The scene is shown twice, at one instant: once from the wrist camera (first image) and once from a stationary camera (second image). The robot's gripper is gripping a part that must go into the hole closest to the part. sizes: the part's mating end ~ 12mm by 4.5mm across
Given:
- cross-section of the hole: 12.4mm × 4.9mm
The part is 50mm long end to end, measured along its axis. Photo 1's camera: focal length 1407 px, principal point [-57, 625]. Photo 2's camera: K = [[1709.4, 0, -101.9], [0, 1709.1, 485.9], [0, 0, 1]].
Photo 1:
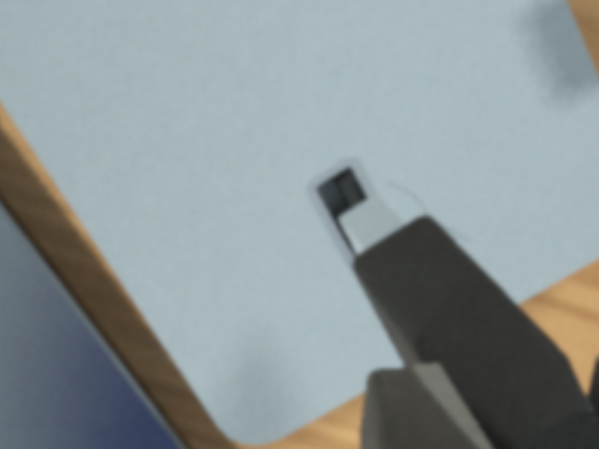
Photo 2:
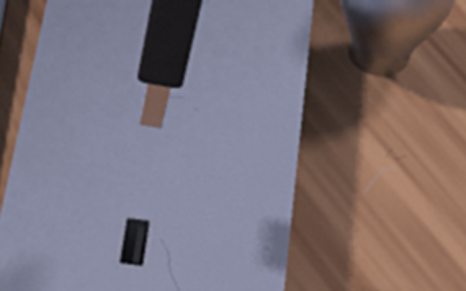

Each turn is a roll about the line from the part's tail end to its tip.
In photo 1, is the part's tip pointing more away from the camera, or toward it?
away
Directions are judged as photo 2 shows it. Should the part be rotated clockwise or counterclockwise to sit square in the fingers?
clockwise
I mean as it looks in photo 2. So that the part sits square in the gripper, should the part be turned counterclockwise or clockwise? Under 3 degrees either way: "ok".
clockwise
